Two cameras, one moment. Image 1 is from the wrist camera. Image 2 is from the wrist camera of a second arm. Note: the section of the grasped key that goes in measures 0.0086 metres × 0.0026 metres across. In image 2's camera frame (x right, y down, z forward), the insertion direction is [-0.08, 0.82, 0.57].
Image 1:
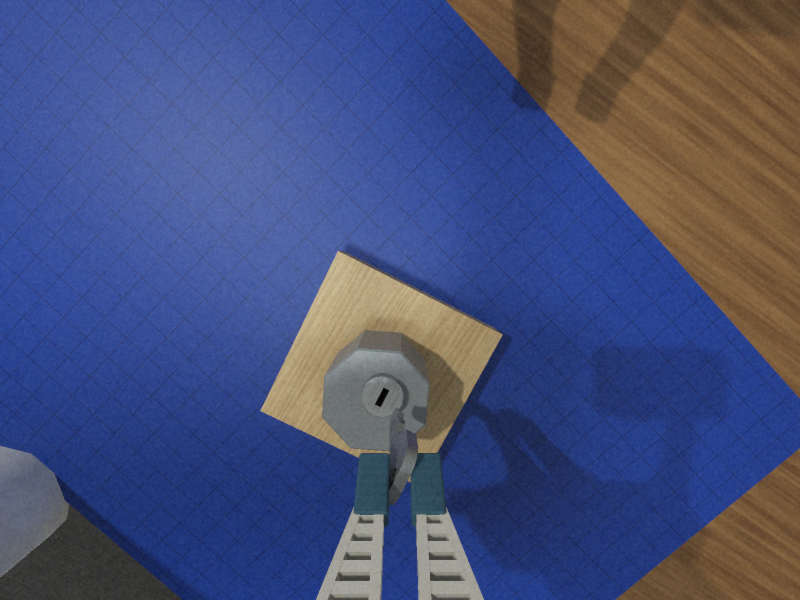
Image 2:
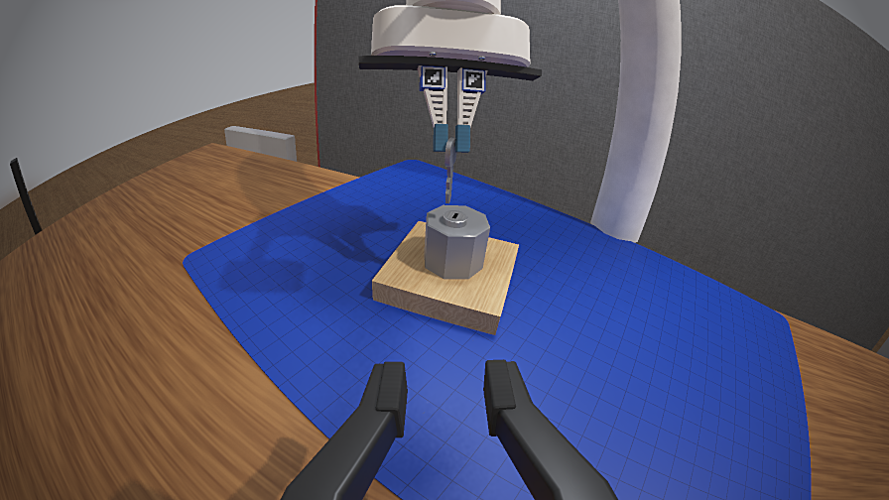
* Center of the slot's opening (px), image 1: x=382, y=397
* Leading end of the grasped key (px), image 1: x=396, y=411
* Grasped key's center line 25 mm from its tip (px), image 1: x=397, y=440
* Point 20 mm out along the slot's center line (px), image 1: x=379, y=416
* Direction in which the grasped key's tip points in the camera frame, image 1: [-0.02, -0.14, 0.99]
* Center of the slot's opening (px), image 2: x=455, y=215
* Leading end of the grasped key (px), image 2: x=447, y=202
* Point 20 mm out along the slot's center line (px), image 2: x=458, y=192
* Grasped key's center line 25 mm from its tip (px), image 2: x=449, y=172
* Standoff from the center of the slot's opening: 10.5 mm
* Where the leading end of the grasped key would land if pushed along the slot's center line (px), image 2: x=446, y=214
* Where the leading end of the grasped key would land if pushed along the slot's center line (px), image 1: x=396, y=401

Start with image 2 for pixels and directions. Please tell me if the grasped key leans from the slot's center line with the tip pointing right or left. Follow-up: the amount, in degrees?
1° right

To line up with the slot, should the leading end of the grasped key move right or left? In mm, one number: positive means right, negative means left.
+7.0

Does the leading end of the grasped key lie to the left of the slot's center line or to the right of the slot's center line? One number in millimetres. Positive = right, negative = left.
-7.0

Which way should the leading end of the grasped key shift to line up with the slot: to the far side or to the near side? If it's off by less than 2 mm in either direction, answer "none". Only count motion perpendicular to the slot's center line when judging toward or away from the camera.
none

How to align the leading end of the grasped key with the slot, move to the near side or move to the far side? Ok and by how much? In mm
0.5 mm to the near side

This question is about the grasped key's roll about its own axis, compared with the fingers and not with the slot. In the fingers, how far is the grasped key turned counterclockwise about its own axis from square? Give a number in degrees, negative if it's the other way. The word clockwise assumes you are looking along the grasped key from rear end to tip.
-26

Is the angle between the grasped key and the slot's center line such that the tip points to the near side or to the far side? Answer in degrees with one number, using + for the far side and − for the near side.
0

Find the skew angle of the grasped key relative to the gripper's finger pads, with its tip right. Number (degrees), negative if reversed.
+1
